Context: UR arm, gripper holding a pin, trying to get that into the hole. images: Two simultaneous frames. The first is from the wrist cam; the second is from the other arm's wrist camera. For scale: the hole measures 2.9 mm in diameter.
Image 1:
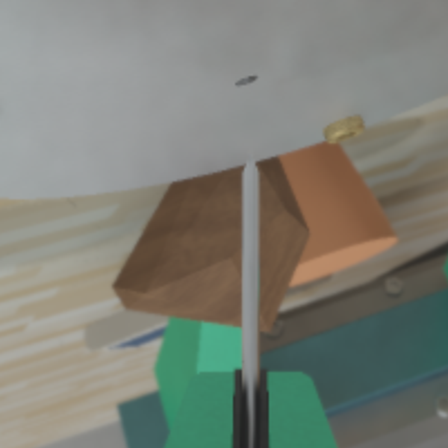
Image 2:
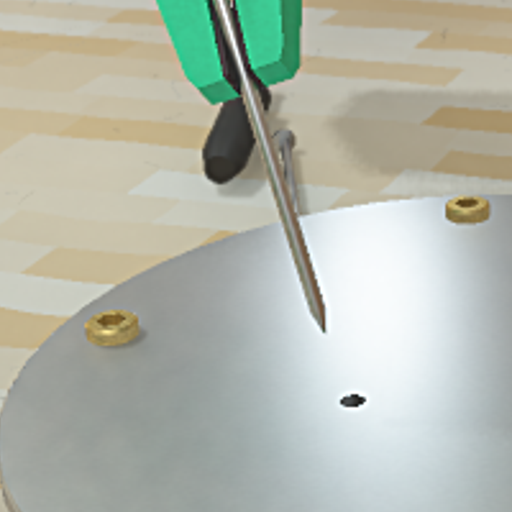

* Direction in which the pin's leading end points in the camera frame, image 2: [0.30, 0.95, -0.03]
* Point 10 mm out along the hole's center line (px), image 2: (345, 320)
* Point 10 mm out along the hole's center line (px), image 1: (274, 161)
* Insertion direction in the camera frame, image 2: [0.00, 0.89, 0.46]
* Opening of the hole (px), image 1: (246, 80)
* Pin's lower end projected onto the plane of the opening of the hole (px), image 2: (331, 402)
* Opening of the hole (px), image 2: (352, 401)
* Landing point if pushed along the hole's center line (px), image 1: (228, 87)
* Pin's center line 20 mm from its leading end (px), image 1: (250, 307)
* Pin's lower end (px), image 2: (325, 334)

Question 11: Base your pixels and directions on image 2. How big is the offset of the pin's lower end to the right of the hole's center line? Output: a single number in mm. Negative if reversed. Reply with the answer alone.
-2.3

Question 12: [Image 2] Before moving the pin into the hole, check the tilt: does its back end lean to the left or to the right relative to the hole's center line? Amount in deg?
12 deg left

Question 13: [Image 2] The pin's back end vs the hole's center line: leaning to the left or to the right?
Left

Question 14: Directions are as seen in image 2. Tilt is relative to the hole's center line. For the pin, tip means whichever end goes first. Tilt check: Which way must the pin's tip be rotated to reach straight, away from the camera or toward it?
The tip must be rotated 32° away from the camera.

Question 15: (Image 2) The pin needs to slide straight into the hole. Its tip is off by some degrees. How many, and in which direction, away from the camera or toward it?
32 degrees, toward the camera.
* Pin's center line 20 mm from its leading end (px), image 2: (270, 158)
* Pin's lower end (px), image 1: (250, 155)
